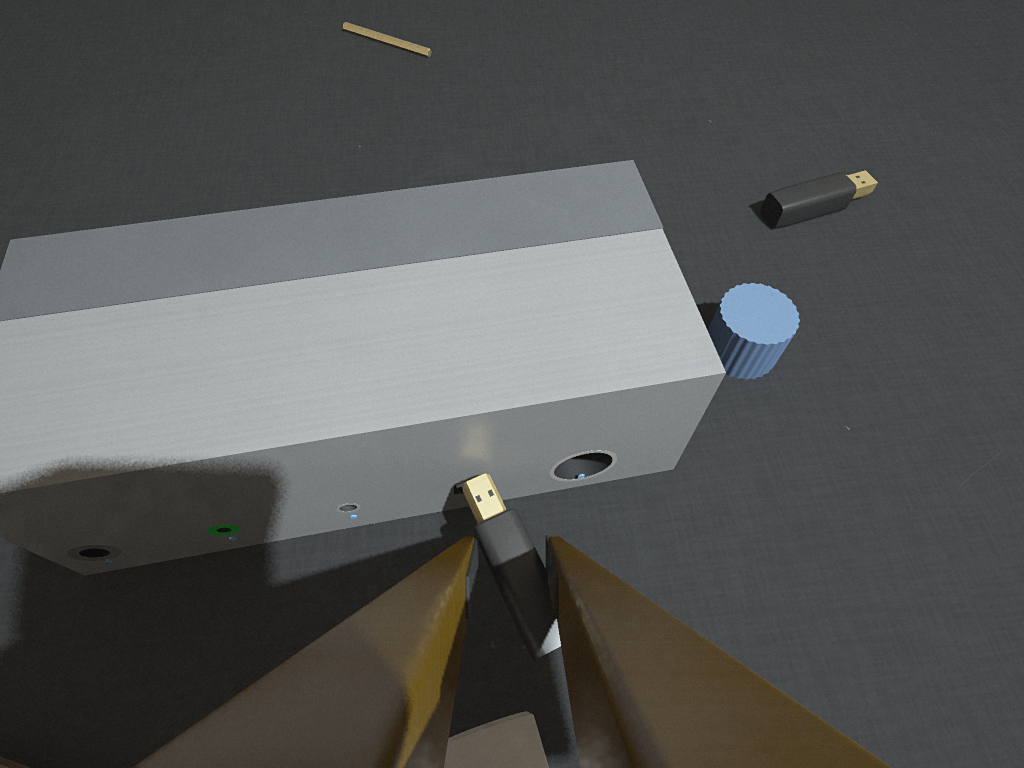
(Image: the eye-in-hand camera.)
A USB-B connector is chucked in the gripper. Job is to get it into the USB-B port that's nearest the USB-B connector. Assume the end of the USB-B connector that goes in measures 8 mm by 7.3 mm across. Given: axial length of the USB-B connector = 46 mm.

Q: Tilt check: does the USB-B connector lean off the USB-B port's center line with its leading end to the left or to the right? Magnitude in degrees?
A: left, 14.9 degrees
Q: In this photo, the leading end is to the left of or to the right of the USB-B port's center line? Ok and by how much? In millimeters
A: right, 2.4 mm
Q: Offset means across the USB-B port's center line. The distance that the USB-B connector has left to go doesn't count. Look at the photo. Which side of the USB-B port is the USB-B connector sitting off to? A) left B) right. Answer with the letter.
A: B
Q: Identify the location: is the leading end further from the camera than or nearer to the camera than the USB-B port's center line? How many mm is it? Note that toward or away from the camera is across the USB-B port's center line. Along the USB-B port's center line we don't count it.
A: nearer, 9.1 mm
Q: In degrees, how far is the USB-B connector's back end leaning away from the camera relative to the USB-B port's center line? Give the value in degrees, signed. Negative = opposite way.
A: 6.1
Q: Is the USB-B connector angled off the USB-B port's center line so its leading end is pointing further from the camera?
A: no
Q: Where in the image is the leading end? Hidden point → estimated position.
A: (475, 480)
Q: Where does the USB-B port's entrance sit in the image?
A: (468, 486)
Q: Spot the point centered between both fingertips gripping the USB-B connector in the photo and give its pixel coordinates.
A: (511, 551)
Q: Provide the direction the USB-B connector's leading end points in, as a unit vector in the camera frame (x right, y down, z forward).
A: [-0.43, -0.81, 0.39]
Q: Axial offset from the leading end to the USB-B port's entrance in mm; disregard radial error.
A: 2.5 mm
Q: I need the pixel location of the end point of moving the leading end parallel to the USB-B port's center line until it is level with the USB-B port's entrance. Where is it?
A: (474, 472)
